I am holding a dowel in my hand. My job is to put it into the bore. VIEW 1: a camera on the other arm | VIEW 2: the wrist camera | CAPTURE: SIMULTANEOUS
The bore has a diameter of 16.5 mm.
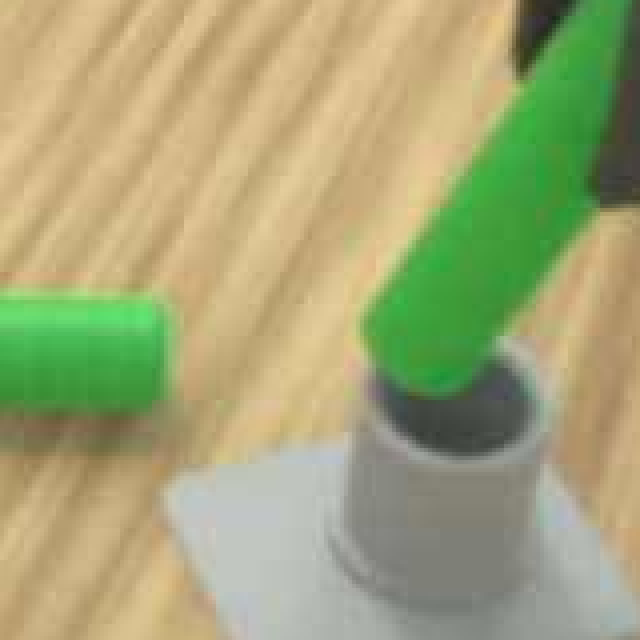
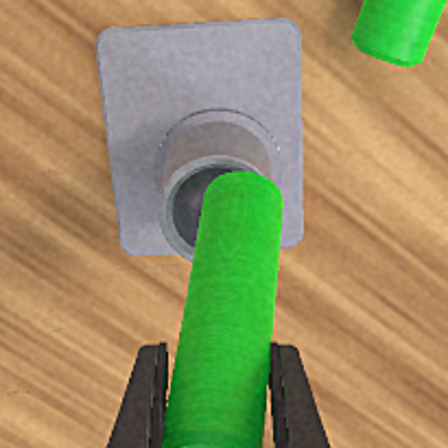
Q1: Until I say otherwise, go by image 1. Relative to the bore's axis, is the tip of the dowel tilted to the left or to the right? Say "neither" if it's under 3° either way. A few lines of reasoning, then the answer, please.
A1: Tip at (409, 353)
30 mm back along its center line: (549, 163)
If it were straight, that would be at (443, 144)
The difference has a component of 107.9 px to the right
At about 10.14 px/mm, that's 107.9 / 10.14 = 10.6 mm
Its tail end leans asin(10.6 / 30) = 21° that way, so its tip points to the left
So: left
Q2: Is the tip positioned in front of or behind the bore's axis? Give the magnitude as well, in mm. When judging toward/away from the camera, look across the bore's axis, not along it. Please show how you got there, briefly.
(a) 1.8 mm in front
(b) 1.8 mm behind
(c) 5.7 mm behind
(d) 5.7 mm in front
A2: Image 1: tip at (409, 353), bore at (457, 393)
Image 2: tip at (244, 197), bore at (218, 214)
Let g be the gap along the axis, d the offset away from image 1's camera, and s the offset to the right in image 1
s ≈ -5.9 mm
In image 1 it looks 3.3 mm out along the axis: 0.69 g + 0.73 d + 0.01 s = 3.3
In image 2 it looks 4.4 mm across the axis (right is positive): 0.87 d - 0.48 s = 4.4
Solving: g = 3.0 mm, d = 1.8 mm
So: b
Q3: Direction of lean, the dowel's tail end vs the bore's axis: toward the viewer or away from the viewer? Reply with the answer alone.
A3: away
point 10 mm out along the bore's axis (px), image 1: (469, 329)
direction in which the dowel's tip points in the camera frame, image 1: [-0.43, 0.66, 0.61]
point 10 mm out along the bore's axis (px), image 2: (218, 237)
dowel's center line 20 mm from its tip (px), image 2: (233, 283)
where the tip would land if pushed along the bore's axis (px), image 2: (243, 191)
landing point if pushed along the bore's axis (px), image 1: (406, 372)
